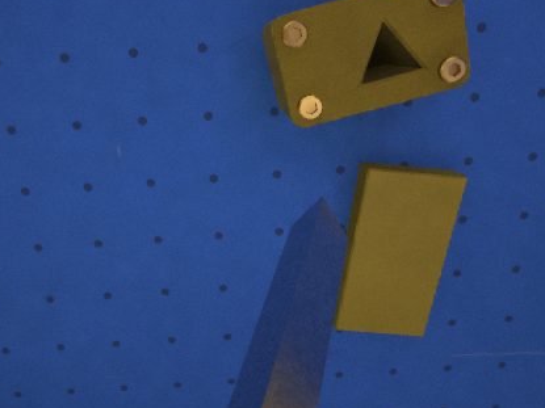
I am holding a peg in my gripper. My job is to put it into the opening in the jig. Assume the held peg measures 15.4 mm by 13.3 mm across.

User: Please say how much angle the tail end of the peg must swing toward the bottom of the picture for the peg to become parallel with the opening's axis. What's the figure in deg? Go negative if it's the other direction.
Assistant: -20
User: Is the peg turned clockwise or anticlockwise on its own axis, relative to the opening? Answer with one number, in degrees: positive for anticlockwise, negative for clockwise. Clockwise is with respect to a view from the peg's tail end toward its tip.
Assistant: -15
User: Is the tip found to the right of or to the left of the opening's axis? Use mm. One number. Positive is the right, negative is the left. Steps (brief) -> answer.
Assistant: Tip at [320, 220], opening at [389, 58]
Gap along the axis ≈ 10.9 mm
Pushed straight in, it lands at [311, 204]
Its miss has a component of 66.0 px to the left
Scale that way ≈ 3.58 px/mm
Offset = 66.0 / 3.58 = 18.4 mm
Answer: -18.4
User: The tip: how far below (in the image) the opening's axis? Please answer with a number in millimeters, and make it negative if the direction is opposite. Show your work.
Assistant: Tip at [320, 220], opening at [389, 58]
Gap along the axis ≈ 10.9 mm
Pushed straight in, it lands at [311, 204]
Its miss has a component of 145.5 px toward the bottom of the picture
Scale that way ≈ 3.51 px/mm
Offset = 145.5 / 3.51 = 41.5 mm
Answer: 41.5
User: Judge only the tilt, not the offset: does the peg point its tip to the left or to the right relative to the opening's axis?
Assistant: right
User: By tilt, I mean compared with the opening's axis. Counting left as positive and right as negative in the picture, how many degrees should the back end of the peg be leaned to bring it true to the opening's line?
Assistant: -22°
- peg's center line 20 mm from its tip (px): [303, 281]
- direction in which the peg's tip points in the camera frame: [0.37, -0.55, 0.75]
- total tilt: 30°
